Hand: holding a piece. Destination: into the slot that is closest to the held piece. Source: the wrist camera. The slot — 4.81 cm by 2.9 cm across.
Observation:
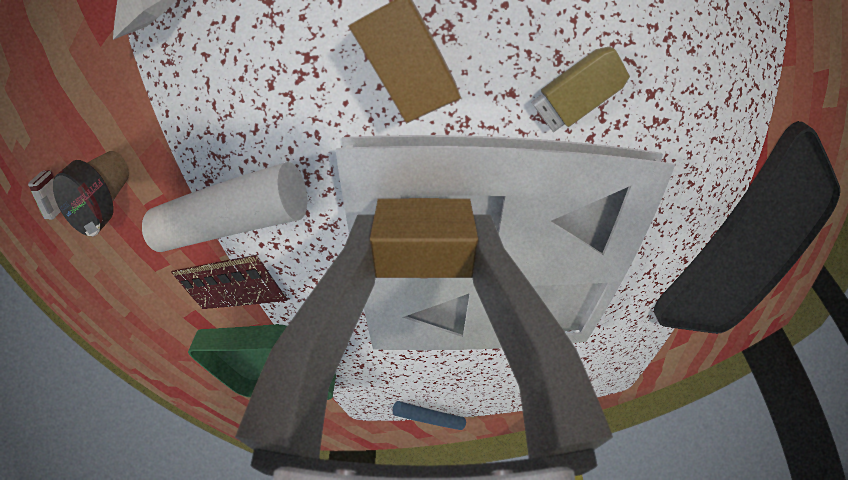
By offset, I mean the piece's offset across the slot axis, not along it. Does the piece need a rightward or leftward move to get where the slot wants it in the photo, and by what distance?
Rightward, 13.0 mm

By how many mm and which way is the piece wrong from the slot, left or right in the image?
13.0 mm left

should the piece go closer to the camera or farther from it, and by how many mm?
farther from the camera, 6.3 mm

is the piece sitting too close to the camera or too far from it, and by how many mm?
too close to the camera, 6.3 mm

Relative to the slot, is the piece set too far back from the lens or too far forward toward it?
Too far forward toward the lens, 6.3 mm.
